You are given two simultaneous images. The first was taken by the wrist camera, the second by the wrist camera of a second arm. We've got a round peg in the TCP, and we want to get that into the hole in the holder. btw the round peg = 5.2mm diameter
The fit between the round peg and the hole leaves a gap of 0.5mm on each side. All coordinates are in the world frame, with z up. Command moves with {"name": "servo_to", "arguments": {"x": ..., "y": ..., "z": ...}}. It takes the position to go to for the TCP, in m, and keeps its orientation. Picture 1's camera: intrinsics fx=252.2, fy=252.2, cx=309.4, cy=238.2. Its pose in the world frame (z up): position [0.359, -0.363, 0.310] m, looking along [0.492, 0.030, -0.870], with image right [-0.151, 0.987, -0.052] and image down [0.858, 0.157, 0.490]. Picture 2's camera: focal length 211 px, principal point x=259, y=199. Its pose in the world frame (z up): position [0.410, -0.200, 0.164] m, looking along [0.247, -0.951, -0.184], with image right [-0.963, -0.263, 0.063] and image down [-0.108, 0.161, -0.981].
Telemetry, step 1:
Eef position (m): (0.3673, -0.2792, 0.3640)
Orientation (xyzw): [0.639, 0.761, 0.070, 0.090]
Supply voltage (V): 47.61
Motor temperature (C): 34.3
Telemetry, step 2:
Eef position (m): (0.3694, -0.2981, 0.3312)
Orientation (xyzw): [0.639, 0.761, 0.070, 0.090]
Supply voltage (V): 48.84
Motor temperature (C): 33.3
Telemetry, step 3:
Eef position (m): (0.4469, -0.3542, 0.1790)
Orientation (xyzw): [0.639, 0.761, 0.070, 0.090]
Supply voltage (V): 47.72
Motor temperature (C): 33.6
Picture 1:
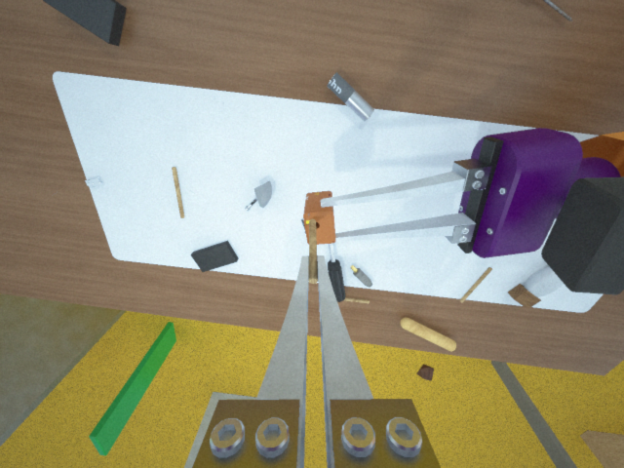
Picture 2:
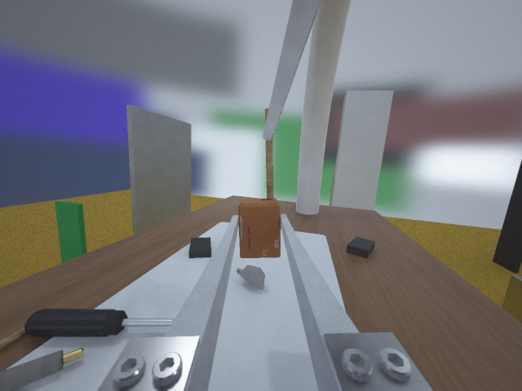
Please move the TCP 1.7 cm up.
{"name": "servo_to", "arguments": {"x": 0.4469, "y": -0.3542, "z": 0.1960}}
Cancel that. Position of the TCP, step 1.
(0.3673, -0.2792, 0.3640)
